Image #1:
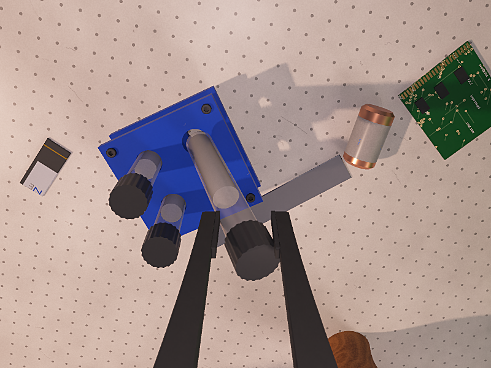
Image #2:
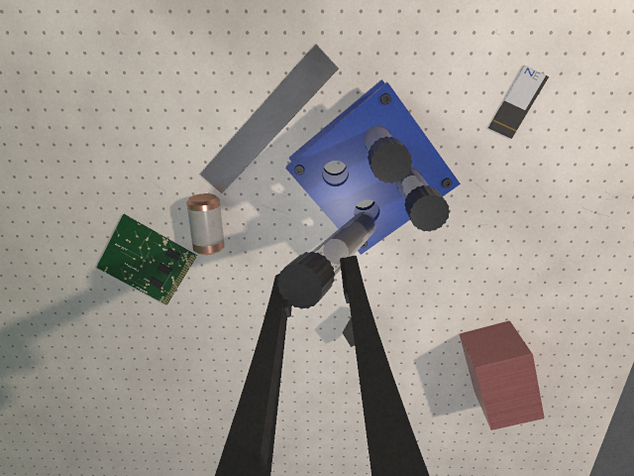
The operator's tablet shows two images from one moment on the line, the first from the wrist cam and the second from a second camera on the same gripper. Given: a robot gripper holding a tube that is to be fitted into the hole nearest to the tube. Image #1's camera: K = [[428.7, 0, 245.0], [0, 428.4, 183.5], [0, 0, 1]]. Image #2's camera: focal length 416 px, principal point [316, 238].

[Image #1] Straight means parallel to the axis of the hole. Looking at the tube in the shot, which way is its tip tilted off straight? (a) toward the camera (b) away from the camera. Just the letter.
a
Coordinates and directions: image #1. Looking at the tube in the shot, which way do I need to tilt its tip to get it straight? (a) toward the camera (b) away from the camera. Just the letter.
b
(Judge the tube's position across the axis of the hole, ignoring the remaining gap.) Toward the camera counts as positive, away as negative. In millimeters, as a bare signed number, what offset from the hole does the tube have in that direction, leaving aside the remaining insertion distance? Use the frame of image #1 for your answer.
3.4
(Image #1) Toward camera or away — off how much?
3.4 mm toward the camera.
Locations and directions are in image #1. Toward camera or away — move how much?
3.4 mm away from the camera.
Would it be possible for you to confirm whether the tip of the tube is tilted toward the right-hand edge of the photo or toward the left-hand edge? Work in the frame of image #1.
It is tilted toward the left-hand edge.
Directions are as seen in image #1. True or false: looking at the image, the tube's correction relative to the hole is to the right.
False
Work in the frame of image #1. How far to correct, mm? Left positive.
1.8 mm
